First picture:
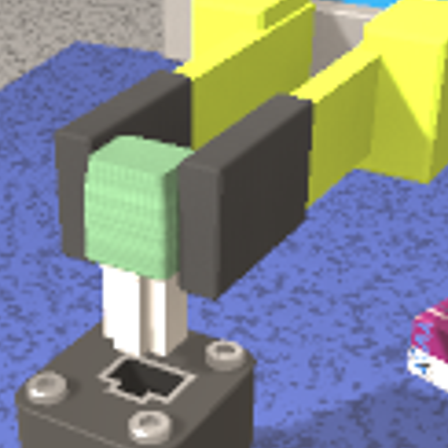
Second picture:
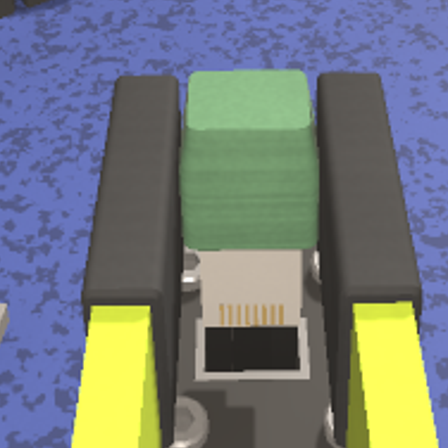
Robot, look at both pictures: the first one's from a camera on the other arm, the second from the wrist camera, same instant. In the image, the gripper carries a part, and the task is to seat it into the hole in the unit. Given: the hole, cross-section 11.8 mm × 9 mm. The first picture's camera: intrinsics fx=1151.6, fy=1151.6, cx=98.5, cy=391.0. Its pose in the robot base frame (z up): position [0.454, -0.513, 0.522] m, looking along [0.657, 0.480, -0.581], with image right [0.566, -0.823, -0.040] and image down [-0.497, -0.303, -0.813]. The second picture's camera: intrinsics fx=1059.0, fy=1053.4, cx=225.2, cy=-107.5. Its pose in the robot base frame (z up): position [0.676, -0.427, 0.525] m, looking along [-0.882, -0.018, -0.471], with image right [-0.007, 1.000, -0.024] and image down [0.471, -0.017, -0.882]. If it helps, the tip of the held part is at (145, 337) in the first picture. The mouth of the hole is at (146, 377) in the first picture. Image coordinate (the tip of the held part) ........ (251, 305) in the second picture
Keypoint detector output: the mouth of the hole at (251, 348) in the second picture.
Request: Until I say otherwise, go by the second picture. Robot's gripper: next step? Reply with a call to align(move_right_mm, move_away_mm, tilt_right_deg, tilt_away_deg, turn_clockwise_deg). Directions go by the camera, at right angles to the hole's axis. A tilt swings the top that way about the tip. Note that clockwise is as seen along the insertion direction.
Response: align(0.0, 0.0, 0, 0, 0)
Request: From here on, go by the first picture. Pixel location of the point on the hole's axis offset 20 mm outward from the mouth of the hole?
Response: (144, 272)
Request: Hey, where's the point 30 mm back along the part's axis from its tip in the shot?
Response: (142, 167)
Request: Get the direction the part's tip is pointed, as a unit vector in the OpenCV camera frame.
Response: [0.04, 0.81, 0.58]
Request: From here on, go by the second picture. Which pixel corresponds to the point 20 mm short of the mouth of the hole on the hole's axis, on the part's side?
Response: (249, 232)
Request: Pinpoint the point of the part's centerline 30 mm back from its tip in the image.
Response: (248, 113)
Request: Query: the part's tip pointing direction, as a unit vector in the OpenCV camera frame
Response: [0.02, 0.88, 0.47]
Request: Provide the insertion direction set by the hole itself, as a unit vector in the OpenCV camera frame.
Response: [0.02, 0.88, 0.47]
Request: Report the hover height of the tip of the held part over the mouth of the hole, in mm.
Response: 7.8 mm
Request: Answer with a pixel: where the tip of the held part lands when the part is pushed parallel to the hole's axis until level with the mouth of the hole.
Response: (252, 348)
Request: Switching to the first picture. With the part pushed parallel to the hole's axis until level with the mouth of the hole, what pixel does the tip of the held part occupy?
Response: (146, 376)
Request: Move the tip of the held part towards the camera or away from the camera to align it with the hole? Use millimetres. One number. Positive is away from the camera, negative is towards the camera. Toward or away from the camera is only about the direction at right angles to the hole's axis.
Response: -0.1
